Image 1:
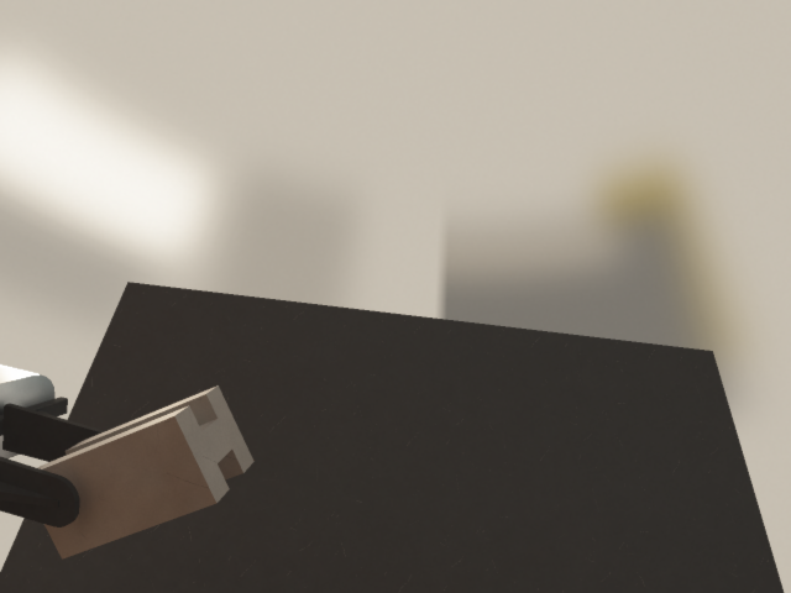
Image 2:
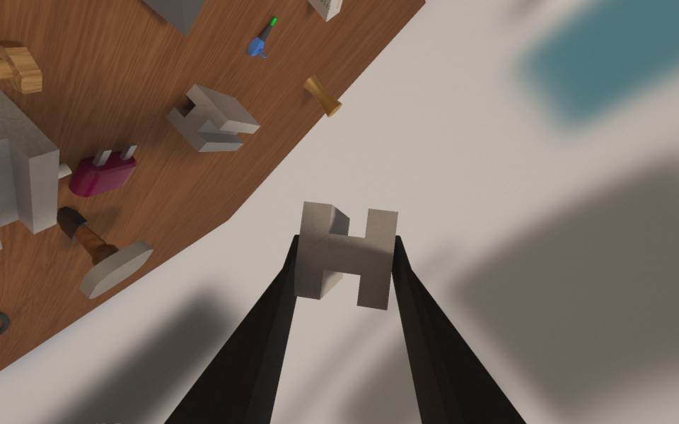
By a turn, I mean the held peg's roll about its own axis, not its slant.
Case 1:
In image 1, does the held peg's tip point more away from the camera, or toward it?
Toward
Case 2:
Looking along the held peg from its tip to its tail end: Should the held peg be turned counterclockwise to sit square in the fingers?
No
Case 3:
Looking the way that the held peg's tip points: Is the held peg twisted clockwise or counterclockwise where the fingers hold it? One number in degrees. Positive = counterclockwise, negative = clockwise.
-7
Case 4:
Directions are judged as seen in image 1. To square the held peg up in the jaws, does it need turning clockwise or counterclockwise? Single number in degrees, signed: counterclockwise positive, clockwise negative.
-7
